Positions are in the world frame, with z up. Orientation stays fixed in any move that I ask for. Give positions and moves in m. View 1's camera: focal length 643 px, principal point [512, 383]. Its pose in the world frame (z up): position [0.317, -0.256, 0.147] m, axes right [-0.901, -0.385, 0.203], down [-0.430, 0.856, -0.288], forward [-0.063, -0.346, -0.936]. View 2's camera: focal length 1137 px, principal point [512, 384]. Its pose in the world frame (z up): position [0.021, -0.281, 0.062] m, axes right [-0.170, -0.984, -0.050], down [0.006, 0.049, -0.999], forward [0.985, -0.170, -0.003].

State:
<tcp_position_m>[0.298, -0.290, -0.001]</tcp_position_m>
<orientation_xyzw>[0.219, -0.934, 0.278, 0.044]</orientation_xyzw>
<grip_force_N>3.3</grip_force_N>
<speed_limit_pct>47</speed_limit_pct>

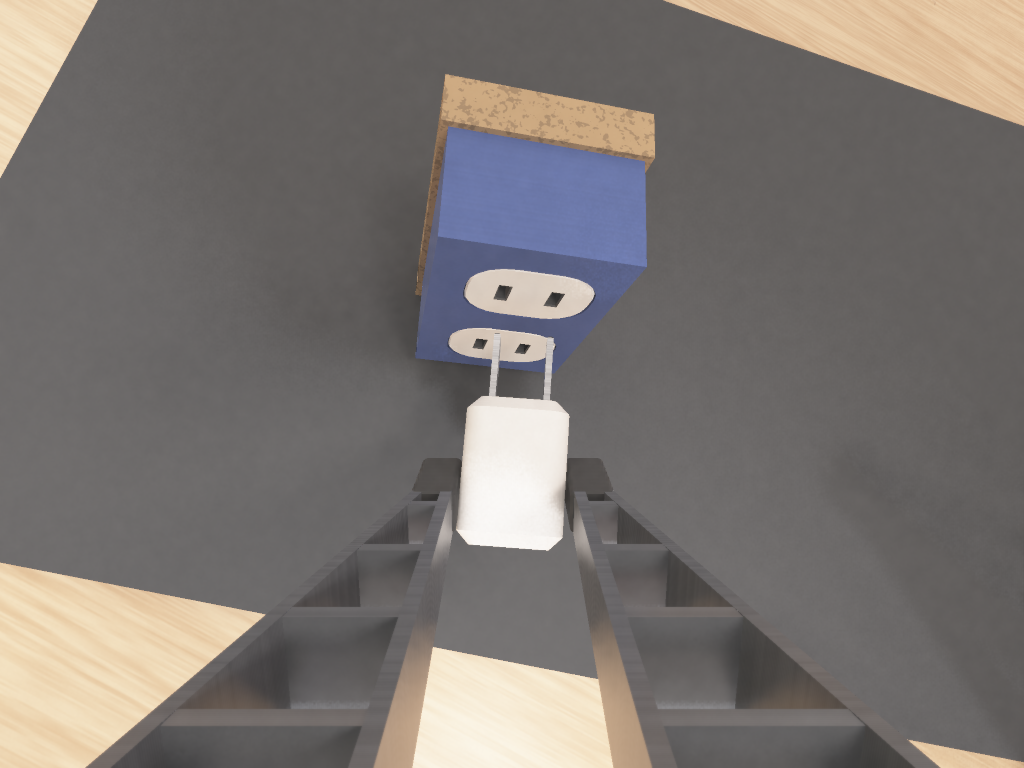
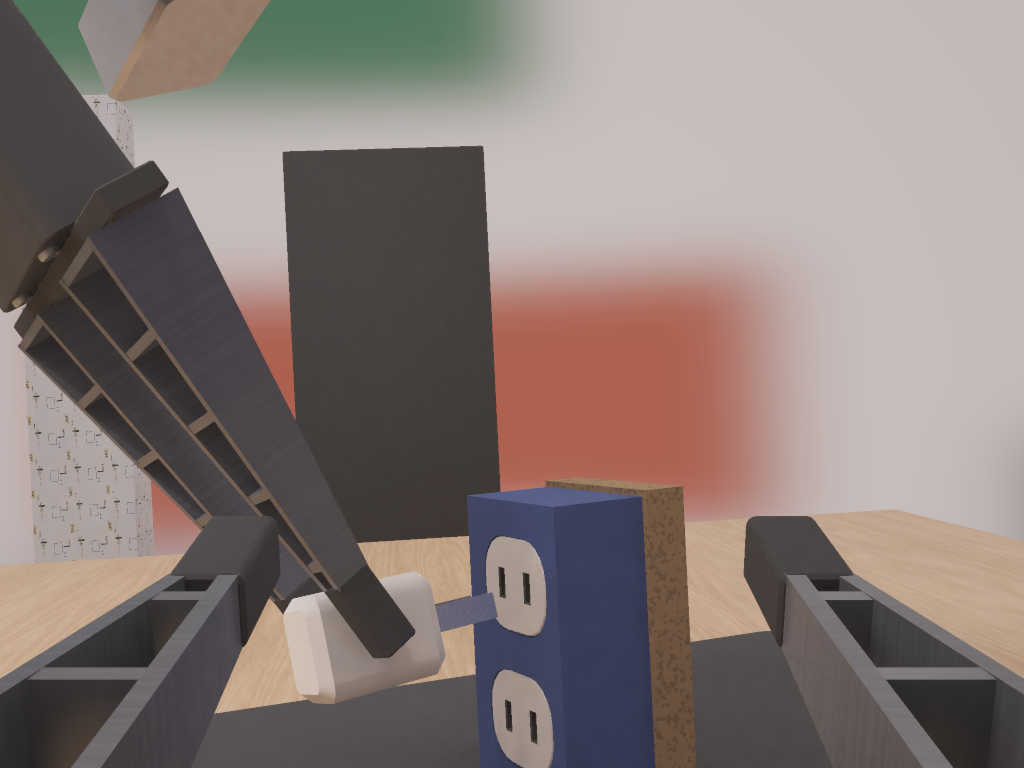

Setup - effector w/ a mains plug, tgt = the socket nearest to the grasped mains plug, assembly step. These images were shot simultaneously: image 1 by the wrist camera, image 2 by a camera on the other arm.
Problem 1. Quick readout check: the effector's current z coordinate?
-0.001 m
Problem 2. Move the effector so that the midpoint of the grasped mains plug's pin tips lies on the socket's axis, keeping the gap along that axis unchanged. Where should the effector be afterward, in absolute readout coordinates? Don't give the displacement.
[0.298, -0.290, 0.003]
